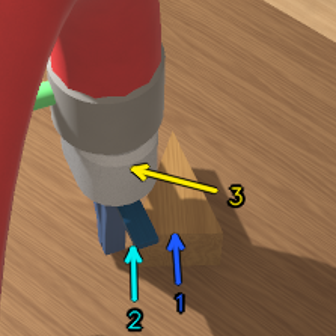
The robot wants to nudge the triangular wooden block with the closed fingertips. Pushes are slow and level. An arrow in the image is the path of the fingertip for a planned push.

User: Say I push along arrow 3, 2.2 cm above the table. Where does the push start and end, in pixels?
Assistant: From (215, 190) to (133, 169)

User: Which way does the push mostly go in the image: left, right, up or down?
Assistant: left

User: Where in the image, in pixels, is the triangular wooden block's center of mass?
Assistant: (175, 215)

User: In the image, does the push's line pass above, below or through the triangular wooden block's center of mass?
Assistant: Above it

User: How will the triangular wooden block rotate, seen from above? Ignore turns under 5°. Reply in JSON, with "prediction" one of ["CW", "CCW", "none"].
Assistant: {"prediction": "CCW"}
